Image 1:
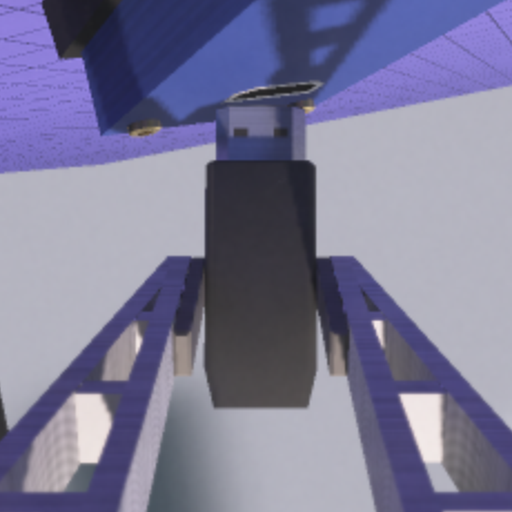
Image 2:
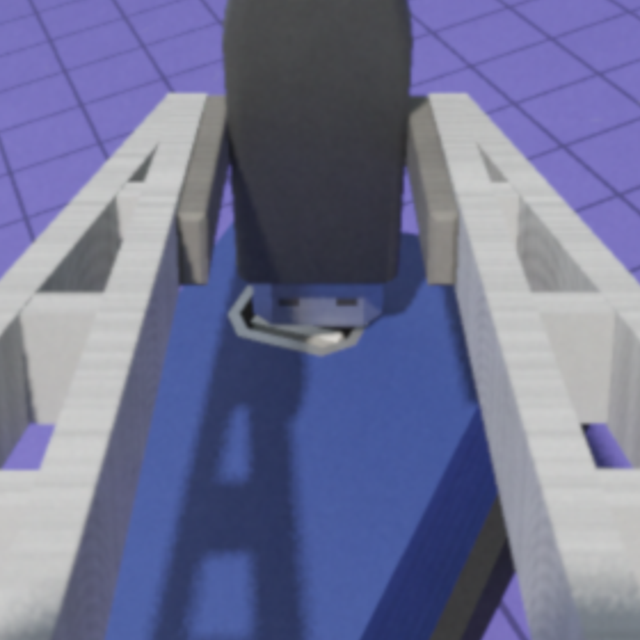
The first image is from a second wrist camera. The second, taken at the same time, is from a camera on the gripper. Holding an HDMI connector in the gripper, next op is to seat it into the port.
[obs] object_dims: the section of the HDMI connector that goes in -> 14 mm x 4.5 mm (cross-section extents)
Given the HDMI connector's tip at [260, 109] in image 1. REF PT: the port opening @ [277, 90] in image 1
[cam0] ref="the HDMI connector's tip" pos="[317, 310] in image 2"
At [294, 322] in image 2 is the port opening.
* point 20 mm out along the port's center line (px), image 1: [306, 213]
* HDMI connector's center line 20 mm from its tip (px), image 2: [317, 184]
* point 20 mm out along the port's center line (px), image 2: [248, 188]
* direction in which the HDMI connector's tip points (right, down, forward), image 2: [0.00, 0.73, 0.68]
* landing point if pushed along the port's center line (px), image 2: [323, 327]
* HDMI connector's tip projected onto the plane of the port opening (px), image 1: [256, 93]
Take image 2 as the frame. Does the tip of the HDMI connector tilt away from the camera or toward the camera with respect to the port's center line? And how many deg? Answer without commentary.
9° away
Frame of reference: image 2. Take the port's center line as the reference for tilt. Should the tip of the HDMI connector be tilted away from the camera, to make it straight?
No
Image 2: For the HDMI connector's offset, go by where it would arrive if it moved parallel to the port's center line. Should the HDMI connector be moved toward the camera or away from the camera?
away from the camera
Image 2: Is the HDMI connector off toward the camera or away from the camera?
toward the camera
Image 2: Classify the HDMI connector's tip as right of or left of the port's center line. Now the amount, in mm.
2.8 mm right
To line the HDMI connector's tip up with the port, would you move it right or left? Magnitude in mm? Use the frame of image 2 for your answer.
2.8 mm left
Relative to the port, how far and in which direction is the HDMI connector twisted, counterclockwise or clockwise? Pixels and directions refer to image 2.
It's twisted 27° counterclockwise.
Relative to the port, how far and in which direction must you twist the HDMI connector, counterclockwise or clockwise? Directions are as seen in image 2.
Twist it 27° clockwise.
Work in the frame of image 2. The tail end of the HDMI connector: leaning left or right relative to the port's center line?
right
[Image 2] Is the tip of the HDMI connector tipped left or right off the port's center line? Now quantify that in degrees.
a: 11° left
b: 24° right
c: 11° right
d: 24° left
a
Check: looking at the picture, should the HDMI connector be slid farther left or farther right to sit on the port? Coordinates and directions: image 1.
Farther right
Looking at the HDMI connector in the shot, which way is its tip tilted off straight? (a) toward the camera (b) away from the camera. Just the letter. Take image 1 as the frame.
b
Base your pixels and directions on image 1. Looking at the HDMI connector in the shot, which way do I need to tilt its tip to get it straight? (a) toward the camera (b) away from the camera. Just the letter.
a
